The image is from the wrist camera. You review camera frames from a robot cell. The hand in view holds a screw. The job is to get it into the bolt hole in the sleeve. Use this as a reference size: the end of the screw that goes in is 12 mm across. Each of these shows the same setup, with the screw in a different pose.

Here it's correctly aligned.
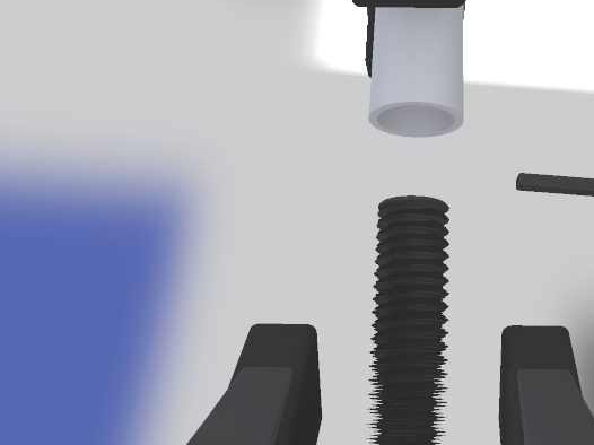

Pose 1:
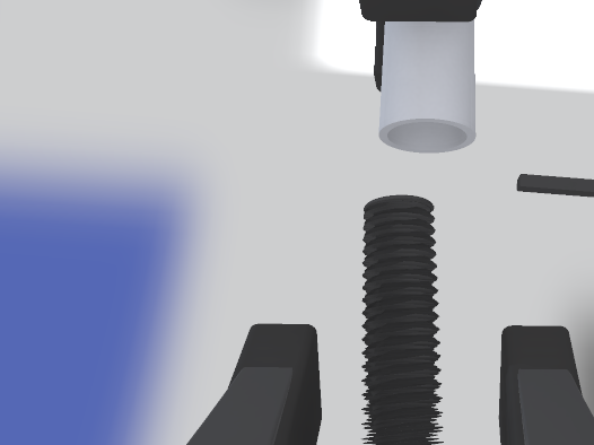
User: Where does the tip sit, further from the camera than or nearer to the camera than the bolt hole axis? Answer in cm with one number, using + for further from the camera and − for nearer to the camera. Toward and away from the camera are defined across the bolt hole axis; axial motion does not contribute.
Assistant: 0.27
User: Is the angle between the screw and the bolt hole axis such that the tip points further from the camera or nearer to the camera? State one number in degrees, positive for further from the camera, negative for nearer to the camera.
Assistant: 3
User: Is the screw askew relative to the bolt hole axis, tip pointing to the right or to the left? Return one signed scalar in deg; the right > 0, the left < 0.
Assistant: -3
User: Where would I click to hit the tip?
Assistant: [398, 206]
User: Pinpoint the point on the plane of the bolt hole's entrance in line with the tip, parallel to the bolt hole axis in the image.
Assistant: [401, 141]

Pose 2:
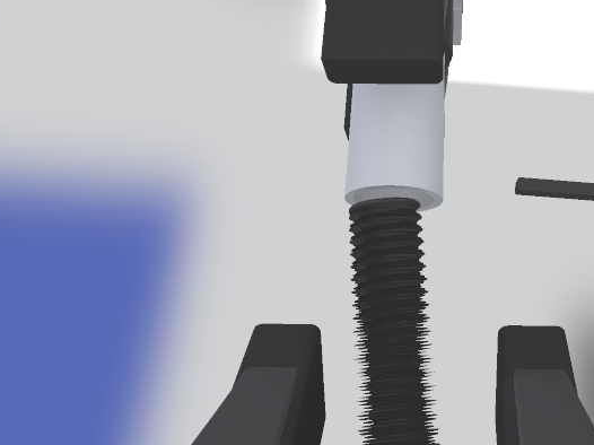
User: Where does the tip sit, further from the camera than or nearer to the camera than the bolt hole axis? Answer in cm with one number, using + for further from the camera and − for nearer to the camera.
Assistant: -0.39
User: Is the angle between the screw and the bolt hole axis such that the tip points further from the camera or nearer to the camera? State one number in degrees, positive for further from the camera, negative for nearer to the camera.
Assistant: -3
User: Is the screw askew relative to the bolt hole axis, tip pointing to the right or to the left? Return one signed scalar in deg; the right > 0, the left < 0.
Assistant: -6
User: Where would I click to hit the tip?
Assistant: [384, 205]
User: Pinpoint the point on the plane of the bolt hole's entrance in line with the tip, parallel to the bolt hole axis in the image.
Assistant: [385, 193]

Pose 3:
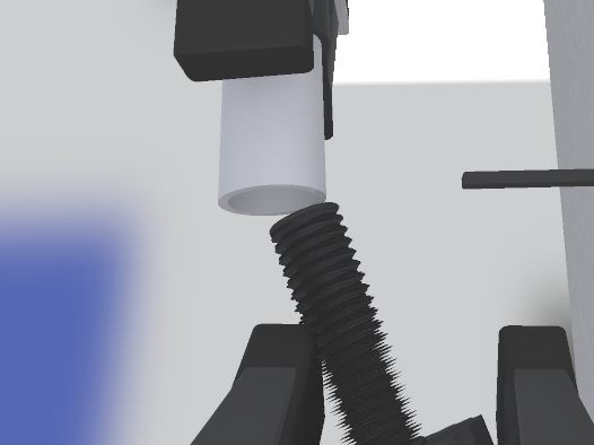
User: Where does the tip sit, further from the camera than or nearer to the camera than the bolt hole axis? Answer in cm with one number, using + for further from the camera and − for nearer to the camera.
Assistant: 0.36
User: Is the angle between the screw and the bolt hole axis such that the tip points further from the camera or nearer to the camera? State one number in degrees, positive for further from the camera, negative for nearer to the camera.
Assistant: -1
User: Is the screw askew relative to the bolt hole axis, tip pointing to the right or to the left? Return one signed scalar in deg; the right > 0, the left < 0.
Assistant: -18
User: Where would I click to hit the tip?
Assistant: [303, 217]
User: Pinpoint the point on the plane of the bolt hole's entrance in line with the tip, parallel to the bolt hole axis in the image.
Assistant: [303, 206]

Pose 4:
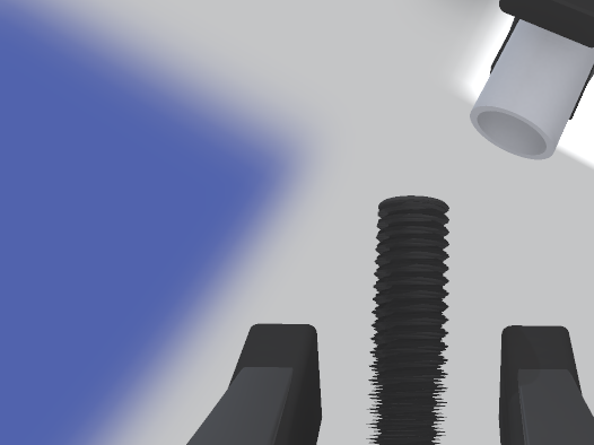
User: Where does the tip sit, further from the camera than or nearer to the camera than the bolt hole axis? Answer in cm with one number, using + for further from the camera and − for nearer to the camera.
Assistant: -0.26
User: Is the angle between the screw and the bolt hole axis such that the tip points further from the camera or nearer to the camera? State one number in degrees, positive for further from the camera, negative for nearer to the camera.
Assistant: 0
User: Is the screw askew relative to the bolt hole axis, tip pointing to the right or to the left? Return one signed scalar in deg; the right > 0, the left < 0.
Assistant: -26
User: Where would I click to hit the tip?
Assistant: [413, 205]
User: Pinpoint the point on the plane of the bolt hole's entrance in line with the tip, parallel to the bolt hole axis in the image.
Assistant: [467, 103]

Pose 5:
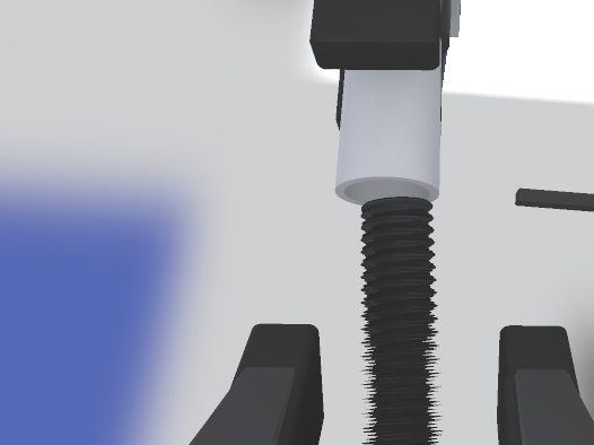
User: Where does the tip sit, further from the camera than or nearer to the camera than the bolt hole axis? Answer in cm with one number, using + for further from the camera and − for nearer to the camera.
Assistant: 0.40
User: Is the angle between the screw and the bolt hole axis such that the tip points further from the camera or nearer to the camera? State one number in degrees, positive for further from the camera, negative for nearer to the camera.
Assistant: -3
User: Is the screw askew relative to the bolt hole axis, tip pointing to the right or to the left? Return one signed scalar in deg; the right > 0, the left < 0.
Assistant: -4
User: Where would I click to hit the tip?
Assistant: [396, 204]
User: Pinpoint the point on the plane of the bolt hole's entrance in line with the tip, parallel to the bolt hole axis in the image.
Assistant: [397, 201]

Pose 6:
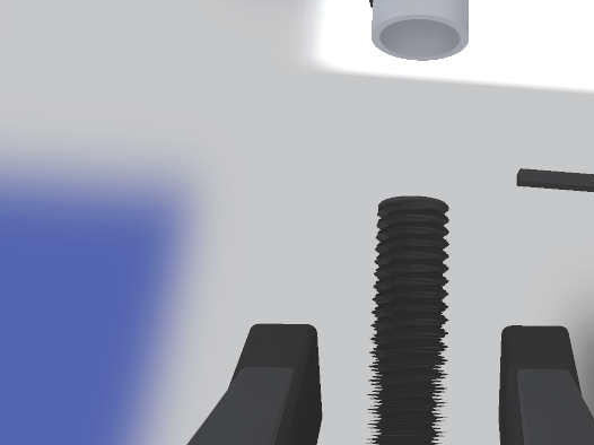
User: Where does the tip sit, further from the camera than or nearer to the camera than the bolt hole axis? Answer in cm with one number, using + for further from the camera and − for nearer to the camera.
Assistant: 1.05
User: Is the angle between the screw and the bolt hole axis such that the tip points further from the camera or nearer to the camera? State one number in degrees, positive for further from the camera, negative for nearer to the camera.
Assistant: 0
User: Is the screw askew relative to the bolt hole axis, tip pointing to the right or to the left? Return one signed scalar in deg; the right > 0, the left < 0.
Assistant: 0
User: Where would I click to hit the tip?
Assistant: [413, 204]
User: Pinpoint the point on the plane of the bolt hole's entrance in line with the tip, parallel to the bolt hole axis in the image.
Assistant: [417, 66]

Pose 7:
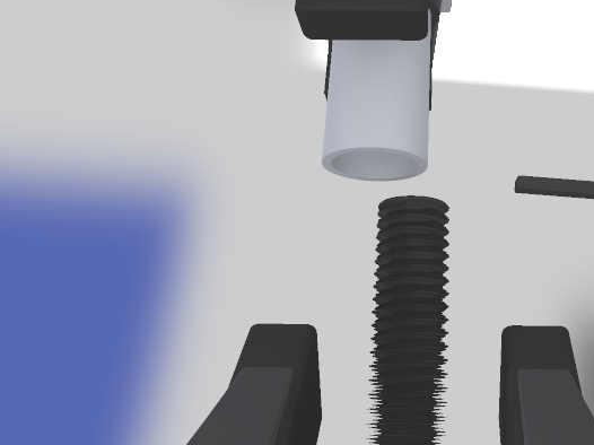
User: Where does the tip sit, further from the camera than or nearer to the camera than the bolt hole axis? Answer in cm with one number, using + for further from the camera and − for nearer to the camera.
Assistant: 0.84
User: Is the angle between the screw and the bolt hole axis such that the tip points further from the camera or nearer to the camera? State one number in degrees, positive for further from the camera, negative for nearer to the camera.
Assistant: 0
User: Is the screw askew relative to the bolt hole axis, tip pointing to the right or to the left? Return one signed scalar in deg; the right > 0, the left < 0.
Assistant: 0
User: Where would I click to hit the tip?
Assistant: [413, 205]
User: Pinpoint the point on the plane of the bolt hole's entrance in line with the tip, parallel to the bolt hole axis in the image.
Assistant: [414, 182]
